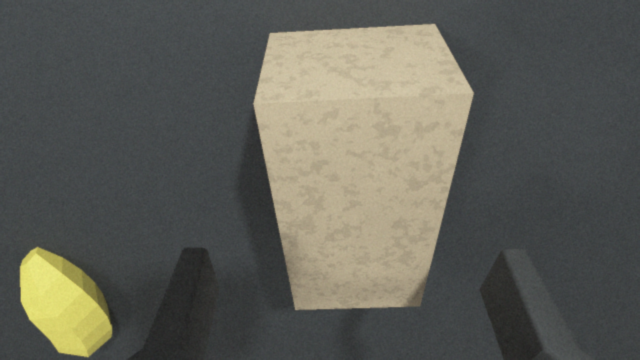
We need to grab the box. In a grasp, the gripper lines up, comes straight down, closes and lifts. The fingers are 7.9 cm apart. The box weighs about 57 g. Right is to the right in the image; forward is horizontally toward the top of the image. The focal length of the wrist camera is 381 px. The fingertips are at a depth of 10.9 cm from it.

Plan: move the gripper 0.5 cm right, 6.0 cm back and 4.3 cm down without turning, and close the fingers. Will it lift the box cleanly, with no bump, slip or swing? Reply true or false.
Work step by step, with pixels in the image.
Open fingertips: (266, 263) and (432, 264)
Their height above the table: 1.8 cm
Way in: clear.
The fingers overlap it by 2.4 cm from their tips.
Width at the pads: 5.2 cm
Once gripped, the pads press on it head-on.
Weight: about 57 g
Center of mass: (354, 187), 5.0 cm horizontally from the middle of where it's gripped
The pads can hold that.
Answer: true

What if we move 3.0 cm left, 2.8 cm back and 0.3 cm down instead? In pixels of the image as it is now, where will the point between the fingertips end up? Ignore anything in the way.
(258, 308)
